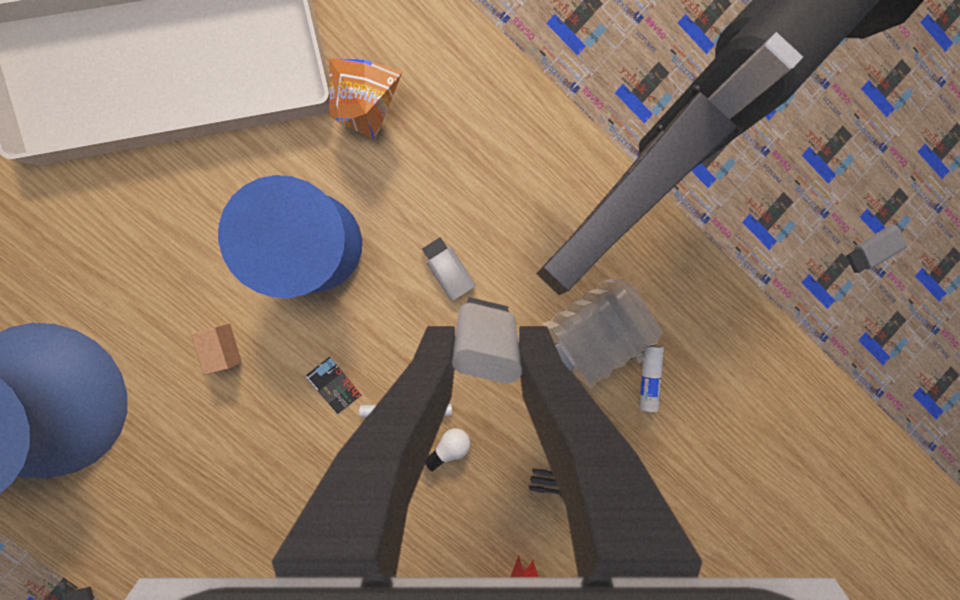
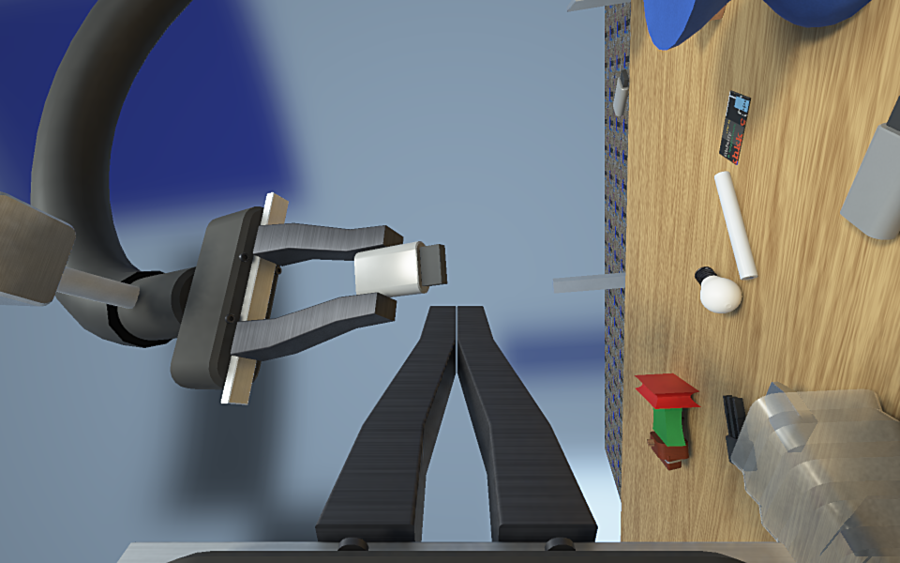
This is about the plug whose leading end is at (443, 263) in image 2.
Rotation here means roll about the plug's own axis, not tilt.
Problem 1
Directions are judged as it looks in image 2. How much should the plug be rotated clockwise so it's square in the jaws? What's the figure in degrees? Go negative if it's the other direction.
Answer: +15

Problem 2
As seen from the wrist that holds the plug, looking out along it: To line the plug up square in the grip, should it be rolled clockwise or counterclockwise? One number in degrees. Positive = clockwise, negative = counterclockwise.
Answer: -15

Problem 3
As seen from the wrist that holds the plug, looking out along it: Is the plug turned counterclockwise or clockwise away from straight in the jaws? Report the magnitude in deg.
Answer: 15 degrees clockwise

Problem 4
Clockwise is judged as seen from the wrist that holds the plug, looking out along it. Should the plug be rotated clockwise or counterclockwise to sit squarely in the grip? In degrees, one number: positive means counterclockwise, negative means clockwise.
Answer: +15
